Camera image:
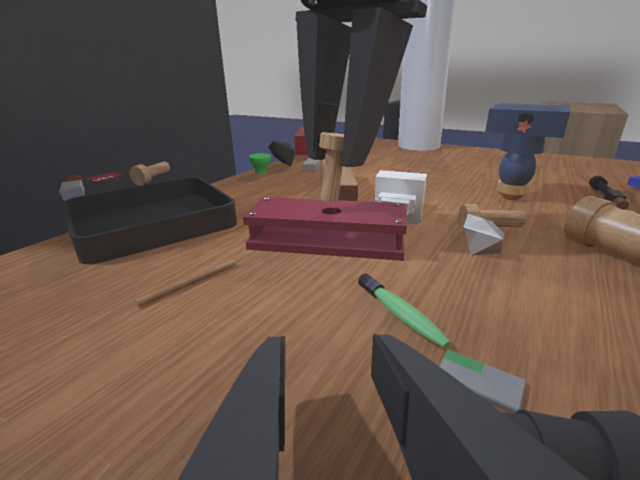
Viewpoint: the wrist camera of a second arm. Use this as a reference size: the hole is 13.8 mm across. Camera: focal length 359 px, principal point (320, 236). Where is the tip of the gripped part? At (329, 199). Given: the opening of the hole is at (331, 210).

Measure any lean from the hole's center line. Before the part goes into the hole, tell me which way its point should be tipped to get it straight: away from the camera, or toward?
Away
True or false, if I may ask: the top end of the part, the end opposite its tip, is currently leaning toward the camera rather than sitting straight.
False
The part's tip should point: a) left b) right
b
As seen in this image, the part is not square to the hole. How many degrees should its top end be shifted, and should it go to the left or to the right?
7 degrees, to the left
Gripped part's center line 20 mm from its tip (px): (332, 171)
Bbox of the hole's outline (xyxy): [321, 207, 341, 214]
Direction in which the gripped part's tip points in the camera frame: [-0.12, 0.94, 0.33]
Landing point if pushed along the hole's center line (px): (329, 210)
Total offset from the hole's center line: 2 mm
